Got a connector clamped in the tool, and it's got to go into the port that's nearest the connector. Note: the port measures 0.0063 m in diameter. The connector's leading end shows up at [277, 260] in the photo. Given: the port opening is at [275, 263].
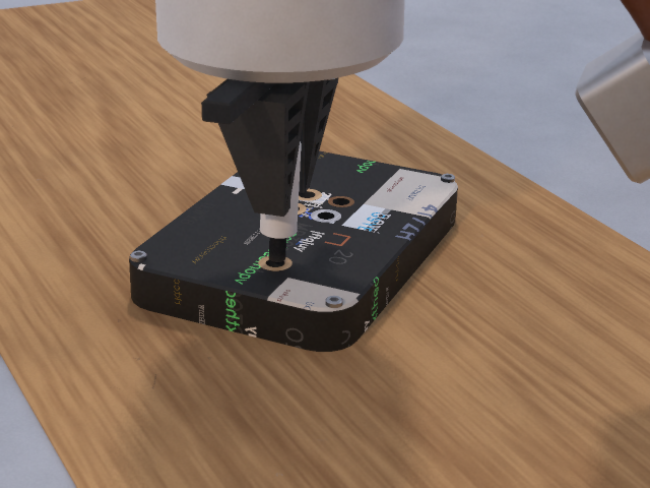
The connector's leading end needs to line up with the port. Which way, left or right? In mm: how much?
0.5 mm left

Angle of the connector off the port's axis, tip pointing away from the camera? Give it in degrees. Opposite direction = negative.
1

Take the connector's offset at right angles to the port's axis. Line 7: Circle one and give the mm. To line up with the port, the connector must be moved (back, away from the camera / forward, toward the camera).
Forward, toward the camera, 1.5 mm

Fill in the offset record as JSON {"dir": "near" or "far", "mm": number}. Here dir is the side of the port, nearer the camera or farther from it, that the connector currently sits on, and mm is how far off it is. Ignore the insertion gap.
{"dir": "far", "mm": 1.5}
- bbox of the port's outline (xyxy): [265, 258, 285, 267]
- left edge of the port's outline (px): [265, 263]
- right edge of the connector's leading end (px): [283, 260]
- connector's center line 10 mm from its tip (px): [278, 232]
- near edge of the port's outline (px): [275, 267]
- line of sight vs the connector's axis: 62 deg

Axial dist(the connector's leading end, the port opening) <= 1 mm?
yes
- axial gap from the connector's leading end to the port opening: 0.2 mm
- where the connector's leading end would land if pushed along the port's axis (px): [277, 261]
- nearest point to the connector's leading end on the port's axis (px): [275, 262]
